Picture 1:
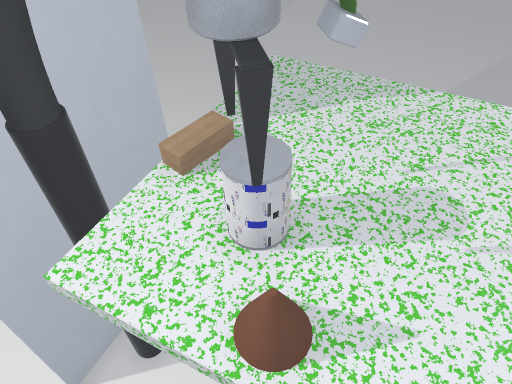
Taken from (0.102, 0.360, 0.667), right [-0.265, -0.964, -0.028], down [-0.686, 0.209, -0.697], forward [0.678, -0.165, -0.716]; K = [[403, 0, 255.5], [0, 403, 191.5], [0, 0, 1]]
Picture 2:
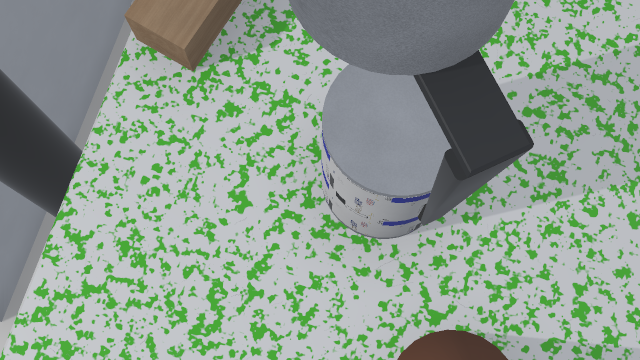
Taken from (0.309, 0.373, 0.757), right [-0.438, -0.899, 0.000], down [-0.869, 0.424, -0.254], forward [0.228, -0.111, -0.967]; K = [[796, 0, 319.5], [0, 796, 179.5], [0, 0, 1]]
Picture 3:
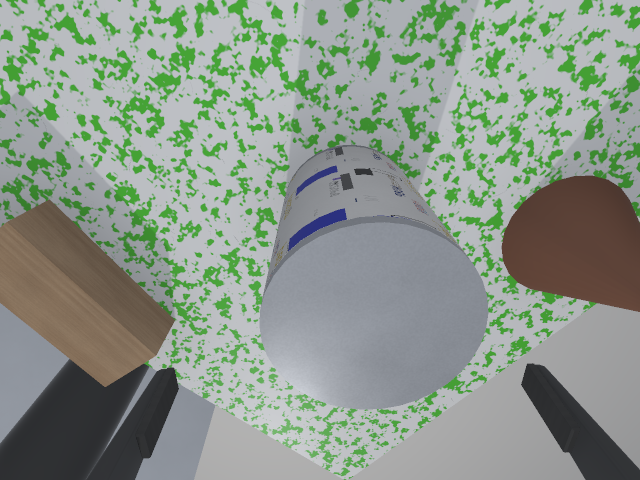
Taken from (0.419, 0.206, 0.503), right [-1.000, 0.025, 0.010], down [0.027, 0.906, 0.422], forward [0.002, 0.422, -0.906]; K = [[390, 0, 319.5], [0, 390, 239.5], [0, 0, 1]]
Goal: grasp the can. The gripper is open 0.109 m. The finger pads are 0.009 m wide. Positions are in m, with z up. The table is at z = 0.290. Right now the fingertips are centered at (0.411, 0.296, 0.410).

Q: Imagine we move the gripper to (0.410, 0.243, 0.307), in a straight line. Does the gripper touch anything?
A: No
